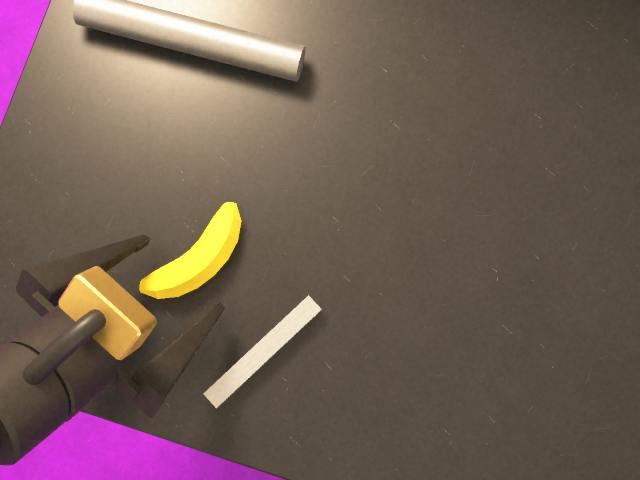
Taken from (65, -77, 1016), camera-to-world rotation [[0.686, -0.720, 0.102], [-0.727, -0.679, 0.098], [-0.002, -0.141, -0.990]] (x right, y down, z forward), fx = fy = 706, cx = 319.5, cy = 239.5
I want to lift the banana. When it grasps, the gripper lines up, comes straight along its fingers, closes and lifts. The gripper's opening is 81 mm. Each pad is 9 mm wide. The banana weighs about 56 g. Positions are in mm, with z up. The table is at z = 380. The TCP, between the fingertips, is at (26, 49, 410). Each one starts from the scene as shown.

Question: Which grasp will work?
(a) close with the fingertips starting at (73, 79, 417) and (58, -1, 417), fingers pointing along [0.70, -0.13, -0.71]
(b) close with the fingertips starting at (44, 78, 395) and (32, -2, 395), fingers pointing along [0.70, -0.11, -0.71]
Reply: (b)
